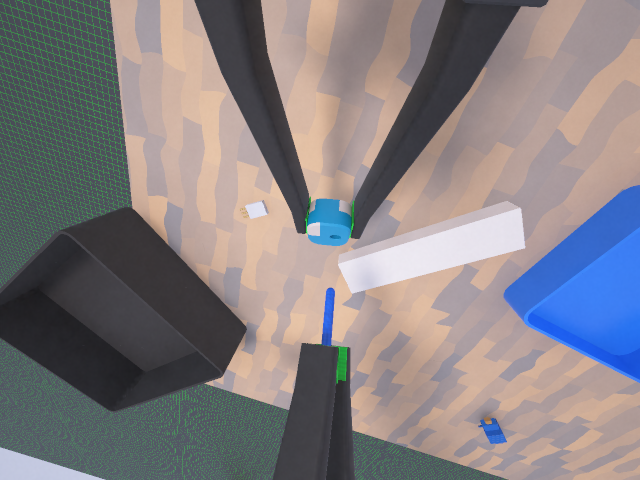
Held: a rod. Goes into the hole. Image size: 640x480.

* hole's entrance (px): (335, 237)
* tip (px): (330, 287)
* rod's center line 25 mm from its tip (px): (326, 338)
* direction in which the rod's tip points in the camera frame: [0.10, -0.92, 0.38]

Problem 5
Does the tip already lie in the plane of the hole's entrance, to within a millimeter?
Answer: no
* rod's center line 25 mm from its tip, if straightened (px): (326, 338)
